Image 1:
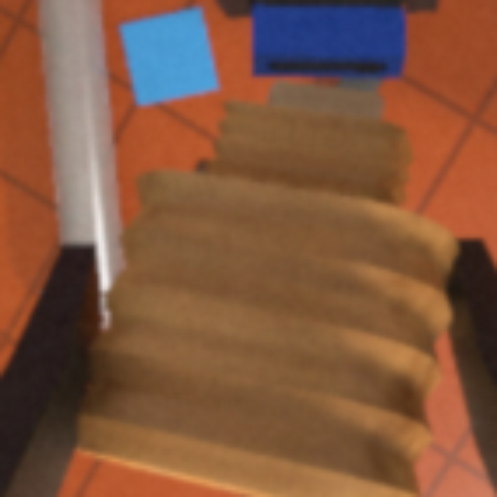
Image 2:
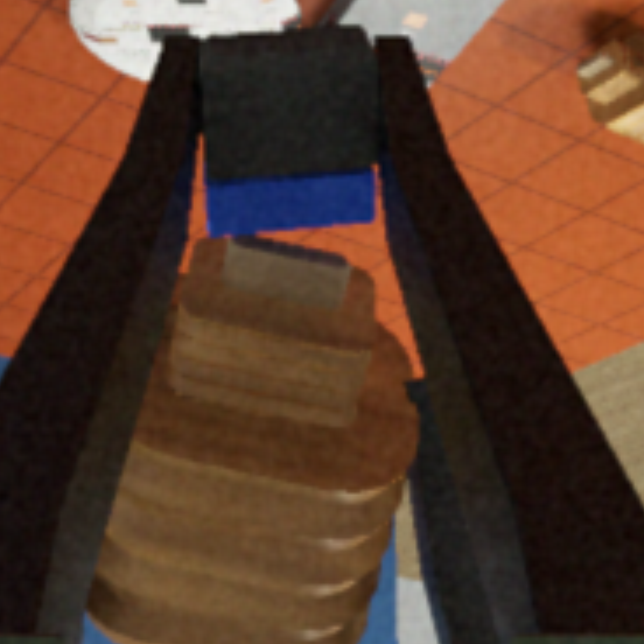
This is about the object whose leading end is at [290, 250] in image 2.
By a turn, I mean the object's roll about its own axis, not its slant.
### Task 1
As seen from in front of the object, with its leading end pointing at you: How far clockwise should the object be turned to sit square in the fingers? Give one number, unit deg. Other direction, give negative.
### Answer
-12

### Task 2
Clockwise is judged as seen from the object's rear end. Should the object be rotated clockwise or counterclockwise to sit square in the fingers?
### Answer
Clockwise

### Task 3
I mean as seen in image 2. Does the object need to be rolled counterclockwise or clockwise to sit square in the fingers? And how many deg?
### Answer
Counterclockwise, 12°

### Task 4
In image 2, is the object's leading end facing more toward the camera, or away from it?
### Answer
Toward
